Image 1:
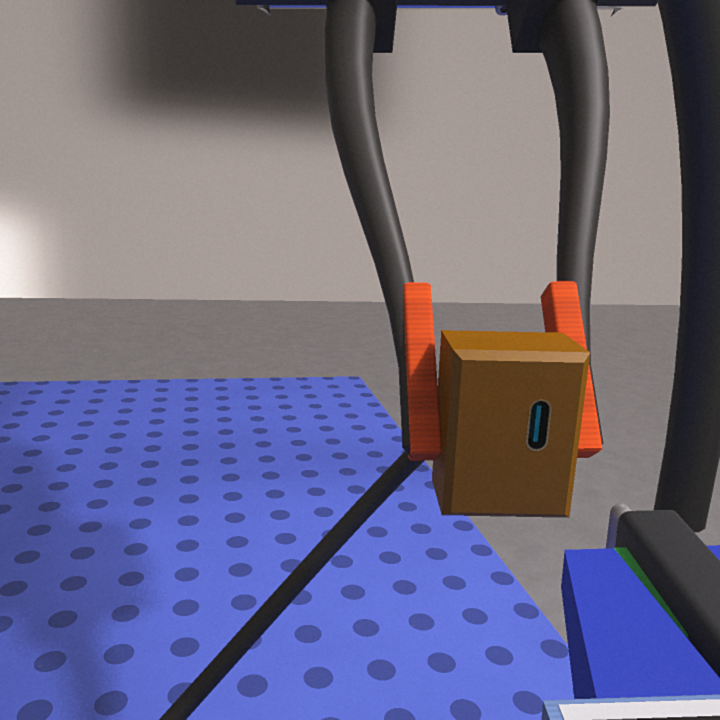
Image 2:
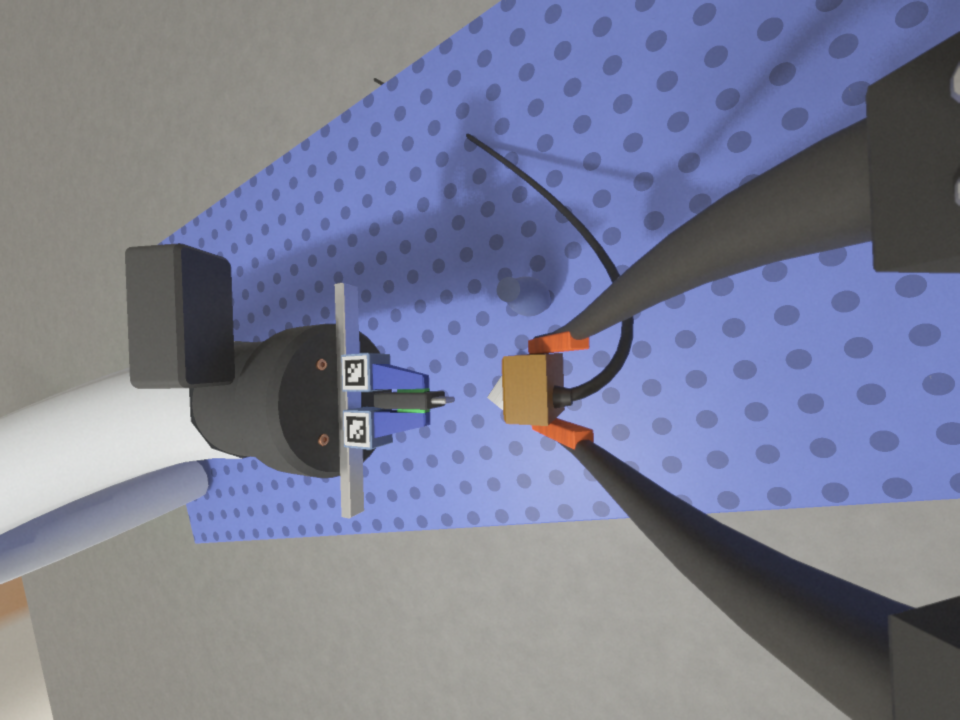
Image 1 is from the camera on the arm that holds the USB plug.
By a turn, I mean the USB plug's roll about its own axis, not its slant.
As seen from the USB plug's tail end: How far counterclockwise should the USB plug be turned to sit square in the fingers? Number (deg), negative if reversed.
0

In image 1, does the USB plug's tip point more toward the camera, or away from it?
away
